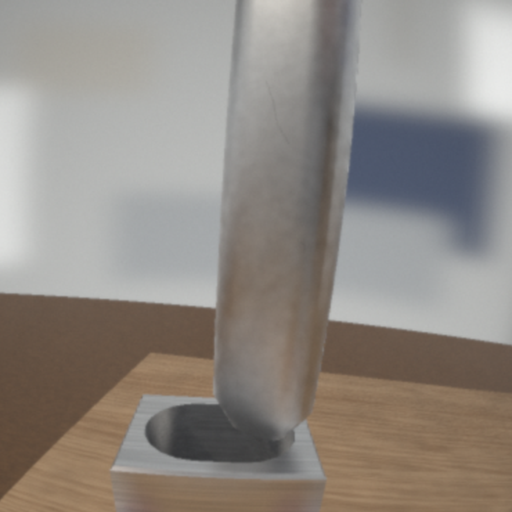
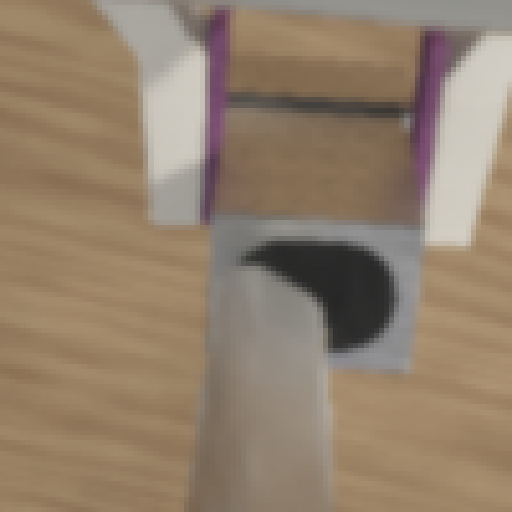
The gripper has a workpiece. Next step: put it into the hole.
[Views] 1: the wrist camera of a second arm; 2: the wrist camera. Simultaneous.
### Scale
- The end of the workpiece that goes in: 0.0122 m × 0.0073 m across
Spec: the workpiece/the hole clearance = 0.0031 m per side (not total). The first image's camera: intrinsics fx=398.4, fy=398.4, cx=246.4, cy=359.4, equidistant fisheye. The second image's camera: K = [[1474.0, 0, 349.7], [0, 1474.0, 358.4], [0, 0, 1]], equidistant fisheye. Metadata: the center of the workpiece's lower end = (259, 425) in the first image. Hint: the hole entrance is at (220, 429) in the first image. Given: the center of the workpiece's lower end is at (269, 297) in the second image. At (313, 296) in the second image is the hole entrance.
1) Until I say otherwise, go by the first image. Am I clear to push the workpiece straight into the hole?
Not yet. Tilt the workpiece's tail end 6° away from the camera, pivoting on its leading end. Roll it 28° counterclockwise, as seen from its tail end. Shift the workpiece 4.8 mm left. Then guide it straight in.
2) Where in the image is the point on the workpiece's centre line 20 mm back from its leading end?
(276, 261)
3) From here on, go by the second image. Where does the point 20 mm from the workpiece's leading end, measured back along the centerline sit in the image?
(266, 366)
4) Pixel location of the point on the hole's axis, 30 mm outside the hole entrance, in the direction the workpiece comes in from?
(316, 439)
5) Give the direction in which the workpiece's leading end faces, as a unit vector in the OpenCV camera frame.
[-0.04, -0.37, 0.93]
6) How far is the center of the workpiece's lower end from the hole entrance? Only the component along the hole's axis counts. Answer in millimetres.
0.8 mm
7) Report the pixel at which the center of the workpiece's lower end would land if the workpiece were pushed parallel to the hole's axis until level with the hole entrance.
(269, 294)
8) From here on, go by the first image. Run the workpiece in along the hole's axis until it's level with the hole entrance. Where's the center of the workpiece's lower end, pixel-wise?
(259, 431)
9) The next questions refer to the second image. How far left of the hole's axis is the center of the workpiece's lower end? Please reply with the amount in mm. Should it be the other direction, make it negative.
4.8
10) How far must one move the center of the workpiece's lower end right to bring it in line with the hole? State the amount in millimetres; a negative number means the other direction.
4.8
